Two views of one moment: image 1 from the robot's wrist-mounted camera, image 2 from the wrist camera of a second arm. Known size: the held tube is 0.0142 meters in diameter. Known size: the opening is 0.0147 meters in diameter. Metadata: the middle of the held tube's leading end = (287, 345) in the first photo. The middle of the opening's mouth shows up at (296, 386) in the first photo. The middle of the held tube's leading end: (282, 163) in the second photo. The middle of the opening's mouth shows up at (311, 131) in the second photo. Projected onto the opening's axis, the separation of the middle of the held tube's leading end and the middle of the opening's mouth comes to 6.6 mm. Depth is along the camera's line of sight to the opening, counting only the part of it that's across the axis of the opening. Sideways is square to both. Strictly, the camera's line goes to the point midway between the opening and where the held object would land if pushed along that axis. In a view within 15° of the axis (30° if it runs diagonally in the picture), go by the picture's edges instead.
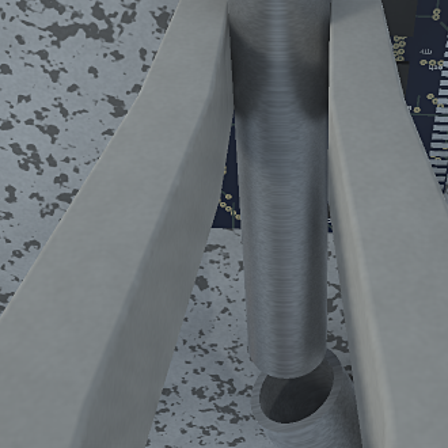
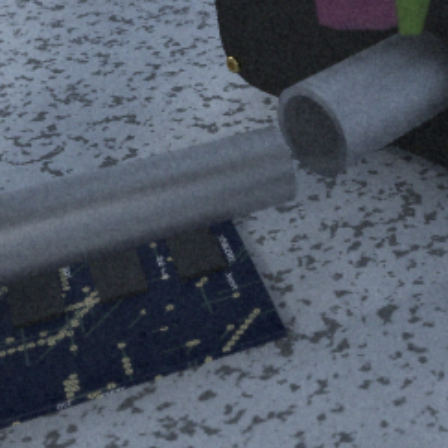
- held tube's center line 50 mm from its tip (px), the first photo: (282, 127)
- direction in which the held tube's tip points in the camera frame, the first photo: [0.00, 0.83, 0.55]
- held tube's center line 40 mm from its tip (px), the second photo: (42, 228)
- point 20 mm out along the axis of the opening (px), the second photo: (223, 180)
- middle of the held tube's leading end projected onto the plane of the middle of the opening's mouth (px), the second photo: (309, 148)
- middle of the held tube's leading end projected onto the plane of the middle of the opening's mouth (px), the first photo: (301, 367)
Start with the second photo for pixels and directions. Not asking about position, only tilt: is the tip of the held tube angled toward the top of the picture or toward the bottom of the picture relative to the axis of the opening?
down
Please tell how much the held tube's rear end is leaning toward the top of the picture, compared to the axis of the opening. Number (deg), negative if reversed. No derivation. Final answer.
14
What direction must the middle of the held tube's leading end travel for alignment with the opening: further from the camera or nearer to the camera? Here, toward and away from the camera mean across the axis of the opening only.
nearer
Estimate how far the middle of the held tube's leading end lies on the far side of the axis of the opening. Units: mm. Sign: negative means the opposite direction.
3.2
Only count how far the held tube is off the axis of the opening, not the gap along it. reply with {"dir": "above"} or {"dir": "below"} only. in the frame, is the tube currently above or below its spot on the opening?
{"dir": "below"}
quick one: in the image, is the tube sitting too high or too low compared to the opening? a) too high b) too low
b
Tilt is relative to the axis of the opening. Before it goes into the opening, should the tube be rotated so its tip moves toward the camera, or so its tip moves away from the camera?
It should be rotated so its tip moves away from the camera.
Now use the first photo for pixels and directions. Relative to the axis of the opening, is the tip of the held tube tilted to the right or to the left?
left
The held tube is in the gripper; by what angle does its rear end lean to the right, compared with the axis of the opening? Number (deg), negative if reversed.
20
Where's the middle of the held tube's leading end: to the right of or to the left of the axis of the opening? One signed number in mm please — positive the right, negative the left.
2.7
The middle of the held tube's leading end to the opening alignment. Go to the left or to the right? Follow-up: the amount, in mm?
left, 2.7 mm
